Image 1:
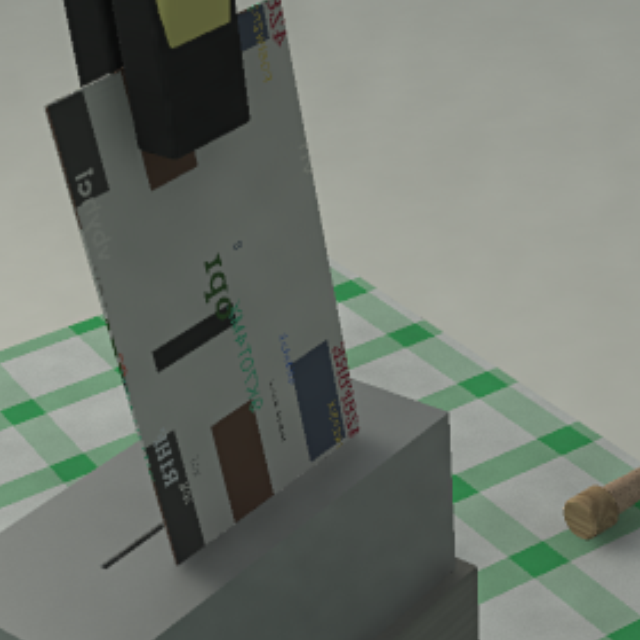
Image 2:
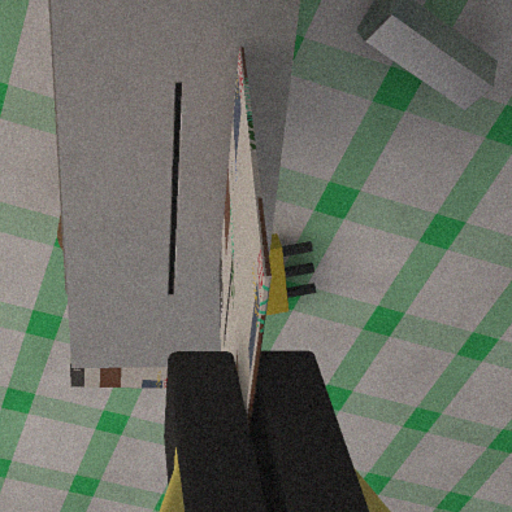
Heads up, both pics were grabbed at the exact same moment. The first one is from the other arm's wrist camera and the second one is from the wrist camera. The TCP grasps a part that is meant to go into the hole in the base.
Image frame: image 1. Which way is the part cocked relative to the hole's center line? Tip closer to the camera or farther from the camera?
closer
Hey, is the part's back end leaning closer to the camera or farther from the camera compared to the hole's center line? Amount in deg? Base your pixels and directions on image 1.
farther, 4°
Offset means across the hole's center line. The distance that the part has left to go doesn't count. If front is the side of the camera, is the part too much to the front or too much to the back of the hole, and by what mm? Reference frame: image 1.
Too much to the front, 3.8 mm.
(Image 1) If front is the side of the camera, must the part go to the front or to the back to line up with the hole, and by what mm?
To the back, 3.8 mm.
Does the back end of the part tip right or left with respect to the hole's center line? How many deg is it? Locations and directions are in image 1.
left, 4°
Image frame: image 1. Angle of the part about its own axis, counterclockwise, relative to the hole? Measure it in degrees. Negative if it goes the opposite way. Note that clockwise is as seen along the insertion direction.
-1
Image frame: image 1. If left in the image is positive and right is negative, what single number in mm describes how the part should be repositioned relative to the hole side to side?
+13.9 mm
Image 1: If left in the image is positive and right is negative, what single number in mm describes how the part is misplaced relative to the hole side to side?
-13.9 mm
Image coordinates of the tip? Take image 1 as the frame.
[272, 495]
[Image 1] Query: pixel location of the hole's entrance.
[201, 497]
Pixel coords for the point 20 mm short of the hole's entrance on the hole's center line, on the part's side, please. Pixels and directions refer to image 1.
[186, 410]
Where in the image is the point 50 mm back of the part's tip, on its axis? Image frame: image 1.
[216, 255]
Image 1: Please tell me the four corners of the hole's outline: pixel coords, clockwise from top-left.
[104, 563], [284, 435], [289, 436], [109, 565]
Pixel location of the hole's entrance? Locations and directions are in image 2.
[174, 198]
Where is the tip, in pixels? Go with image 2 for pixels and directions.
[230, 167]
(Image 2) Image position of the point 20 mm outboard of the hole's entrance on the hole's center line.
[181, 242]
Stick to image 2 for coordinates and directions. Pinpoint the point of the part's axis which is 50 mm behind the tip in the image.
[237, 292]
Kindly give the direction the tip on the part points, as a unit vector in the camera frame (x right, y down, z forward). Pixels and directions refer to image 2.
[0.11, -0.59, 0.80]
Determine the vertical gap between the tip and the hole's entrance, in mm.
0.4 mm
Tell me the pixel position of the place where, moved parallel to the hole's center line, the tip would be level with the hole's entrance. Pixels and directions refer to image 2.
[230, 166]
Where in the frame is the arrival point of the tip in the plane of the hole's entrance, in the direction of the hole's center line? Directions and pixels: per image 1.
[272, 497]
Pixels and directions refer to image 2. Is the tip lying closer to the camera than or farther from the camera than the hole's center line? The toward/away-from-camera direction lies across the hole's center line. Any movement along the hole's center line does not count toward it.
closer
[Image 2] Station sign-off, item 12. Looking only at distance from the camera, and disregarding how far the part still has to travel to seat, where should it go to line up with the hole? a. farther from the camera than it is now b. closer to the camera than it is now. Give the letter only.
a
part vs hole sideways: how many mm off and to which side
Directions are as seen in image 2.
13.7 mm, right
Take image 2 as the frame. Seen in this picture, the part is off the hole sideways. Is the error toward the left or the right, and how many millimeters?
Toward the right, 13.7 mm
